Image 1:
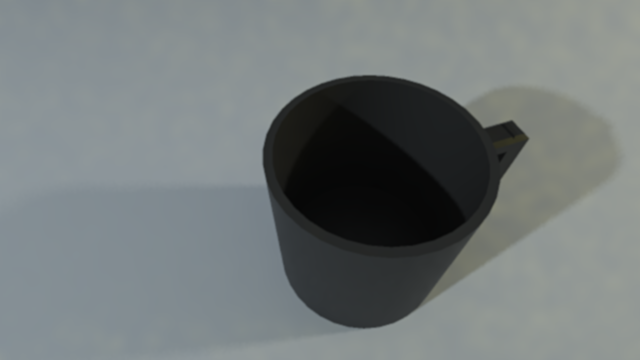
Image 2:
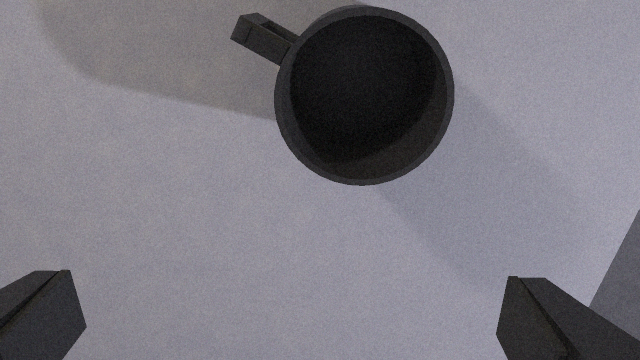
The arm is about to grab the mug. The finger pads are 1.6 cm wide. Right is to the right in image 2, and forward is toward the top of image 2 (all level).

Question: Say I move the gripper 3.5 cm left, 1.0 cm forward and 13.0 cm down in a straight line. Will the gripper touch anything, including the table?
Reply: No.
